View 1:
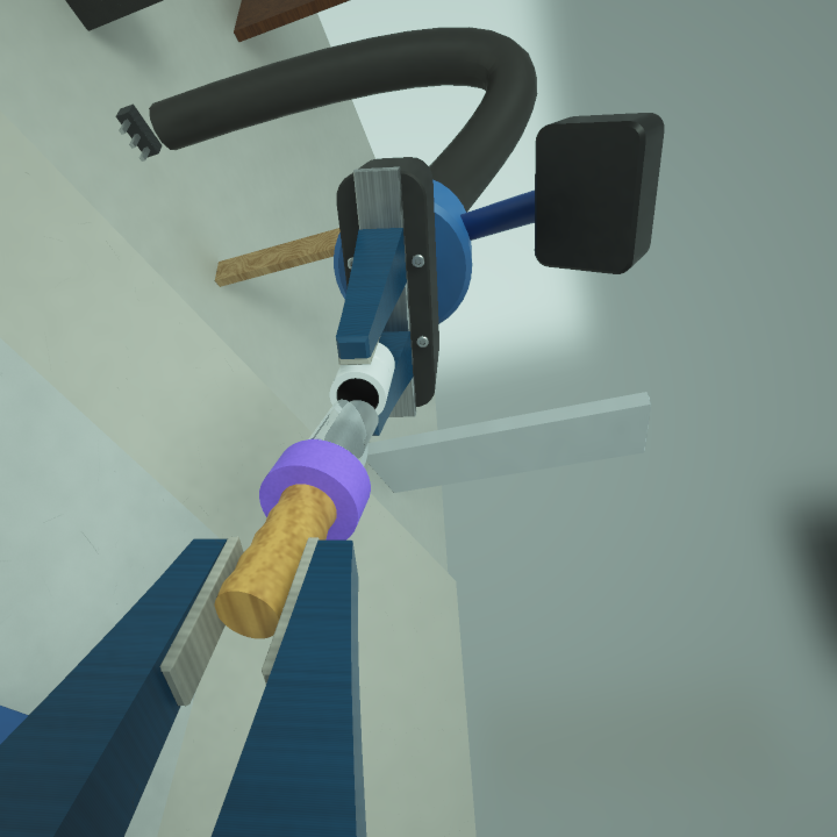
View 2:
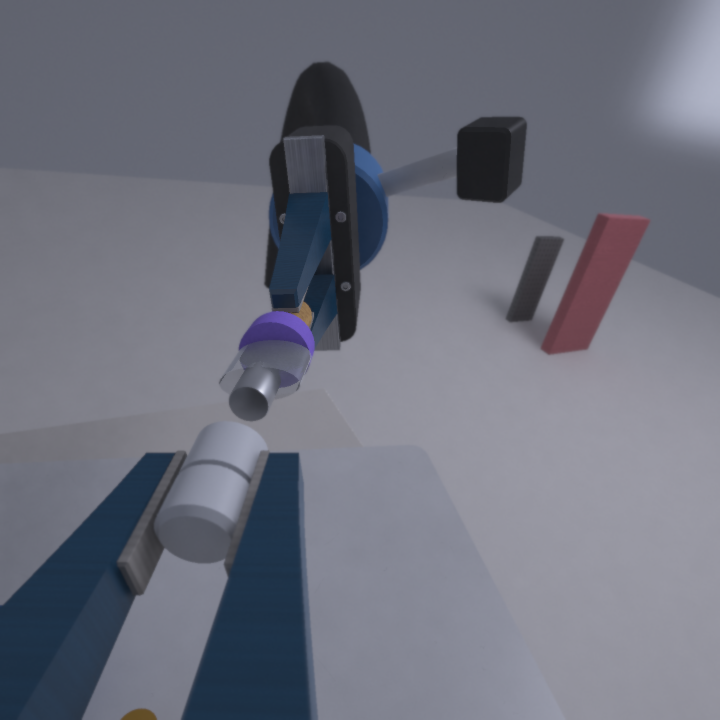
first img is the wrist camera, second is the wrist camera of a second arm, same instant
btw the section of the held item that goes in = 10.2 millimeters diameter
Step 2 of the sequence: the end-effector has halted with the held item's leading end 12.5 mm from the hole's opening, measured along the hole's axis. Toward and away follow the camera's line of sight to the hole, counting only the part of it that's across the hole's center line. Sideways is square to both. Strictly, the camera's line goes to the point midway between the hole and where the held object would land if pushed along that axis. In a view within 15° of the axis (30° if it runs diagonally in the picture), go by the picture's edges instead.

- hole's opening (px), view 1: (357, 397)
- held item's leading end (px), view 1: (360, 416)
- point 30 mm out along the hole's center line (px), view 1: (336, 457)
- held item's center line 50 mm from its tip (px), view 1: (284, 550)
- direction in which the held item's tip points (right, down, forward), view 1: [0.20, -0.51, 0.84]
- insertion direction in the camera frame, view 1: [0.07, -0.51, 0.86]
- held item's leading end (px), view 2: (248, 404)
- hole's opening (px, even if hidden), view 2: (232, 449)
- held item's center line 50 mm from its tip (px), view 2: (288, 329)
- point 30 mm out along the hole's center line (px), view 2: (262, 374)
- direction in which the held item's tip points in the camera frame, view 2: [-0.06, 0.42, -0.90]
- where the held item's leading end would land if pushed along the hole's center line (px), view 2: (234, 439)
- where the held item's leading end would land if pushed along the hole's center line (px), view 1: (367, 394)
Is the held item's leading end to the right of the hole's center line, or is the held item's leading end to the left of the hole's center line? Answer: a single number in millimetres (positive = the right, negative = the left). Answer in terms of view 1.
+2
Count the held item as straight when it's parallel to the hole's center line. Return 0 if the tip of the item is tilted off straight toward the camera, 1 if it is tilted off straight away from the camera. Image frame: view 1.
0
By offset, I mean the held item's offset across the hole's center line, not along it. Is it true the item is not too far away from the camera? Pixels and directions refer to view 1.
Yes
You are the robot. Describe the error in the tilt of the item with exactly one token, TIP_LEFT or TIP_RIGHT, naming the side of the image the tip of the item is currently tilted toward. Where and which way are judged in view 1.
TIP_RIGHT
